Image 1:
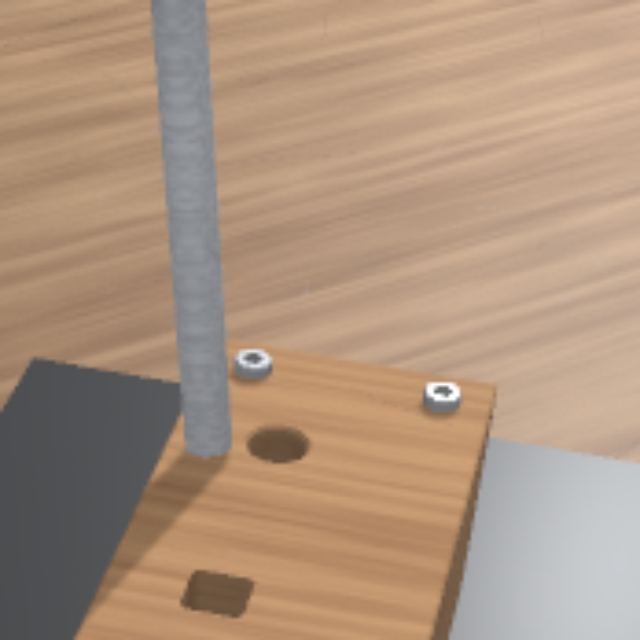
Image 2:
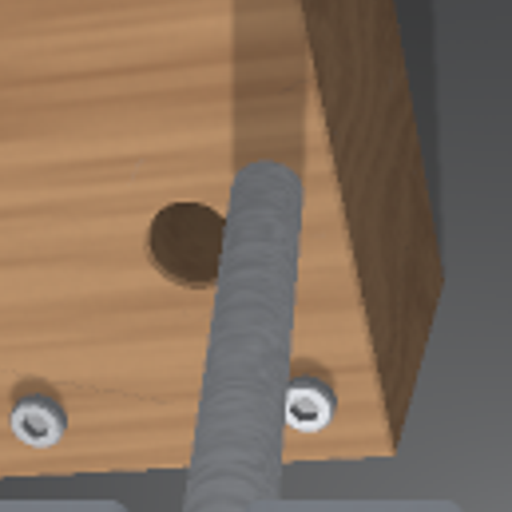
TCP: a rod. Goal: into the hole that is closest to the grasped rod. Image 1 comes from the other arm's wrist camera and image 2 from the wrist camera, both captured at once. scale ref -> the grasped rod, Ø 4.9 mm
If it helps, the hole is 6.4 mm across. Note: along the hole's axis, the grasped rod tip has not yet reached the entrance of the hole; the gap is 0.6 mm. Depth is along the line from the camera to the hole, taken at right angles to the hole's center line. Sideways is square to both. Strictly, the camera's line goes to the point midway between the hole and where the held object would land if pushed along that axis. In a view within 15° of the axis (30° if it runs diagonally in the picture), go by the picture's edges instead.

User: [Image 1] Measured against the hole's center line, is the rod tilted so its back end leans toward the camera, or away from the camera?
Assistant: away
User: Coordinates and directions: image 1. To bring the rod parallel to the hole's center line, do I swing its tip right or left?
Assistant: left
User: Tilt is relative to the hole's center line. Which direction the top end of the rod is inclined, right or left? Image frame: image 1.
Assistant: It is inclined to the left.
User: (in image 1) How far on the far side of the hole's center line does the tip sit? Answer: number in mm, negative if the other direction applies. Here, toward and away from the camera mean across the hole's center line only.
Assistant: -2.4
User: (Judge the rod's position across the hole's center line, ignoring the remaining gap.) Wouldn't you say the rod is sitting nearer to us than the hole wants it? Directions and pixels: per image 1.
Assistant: Yes
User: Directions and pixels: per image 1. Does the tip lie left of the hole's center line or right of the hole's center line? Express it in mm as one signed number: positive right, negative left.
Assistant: -7.2
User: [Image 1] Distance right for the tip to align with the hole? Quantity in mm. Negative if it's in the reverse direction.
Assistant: 7.2
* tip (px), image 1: [208, 446]
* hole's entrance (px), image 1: [277, 443]
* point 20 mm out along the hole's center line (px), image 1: [291, 261]
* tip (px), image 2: [267, 192]
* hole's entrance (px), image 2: [191, 244]
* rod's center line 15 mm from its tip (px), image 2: [252, 324]
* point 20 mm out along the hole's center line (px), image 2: [102, 398]
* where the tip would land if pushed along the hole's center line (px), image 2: [269, 188]
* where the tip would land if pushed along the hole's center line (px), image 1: [208, 452]
